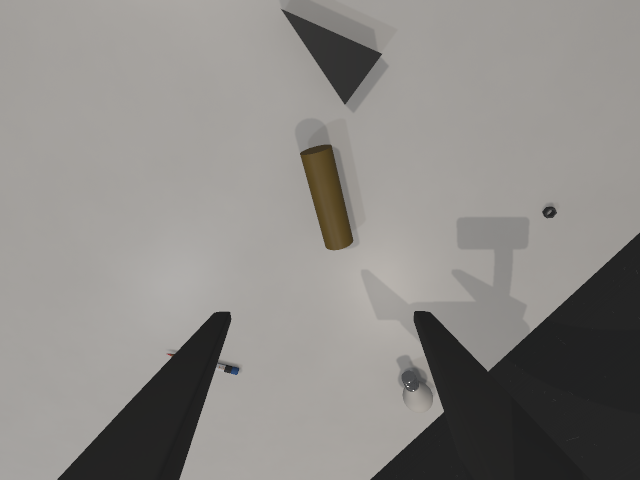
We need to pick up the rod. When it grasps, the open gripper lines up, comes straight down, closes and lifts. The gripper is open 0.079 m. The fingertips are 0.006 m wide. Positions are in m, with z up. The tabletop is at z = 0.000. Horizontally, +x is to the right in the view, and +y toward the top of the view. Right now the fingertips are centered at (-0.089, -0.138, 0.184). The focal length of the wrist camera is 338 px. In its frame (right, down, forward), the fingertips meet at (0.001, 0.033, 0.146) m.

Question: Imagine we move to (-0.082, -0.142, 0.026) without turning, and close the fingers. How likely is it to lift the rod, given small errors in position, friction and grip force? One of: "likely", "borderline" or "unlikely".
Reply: unlikely

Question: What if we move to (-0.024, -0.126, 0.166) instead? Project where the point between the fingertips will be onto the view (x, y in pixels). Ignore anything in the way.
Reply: (463, 270)

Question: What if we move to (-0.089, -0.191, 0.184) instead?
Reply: (321, 398)

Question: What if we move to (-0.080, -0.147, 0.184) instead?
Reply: (342, 331)

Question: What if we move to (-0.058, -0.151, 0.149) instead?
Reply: (380, 292)

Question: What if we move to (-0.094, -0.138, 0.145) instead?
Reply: (313, 268)

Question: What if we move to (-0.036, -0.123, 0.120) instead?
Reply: (413, 222)
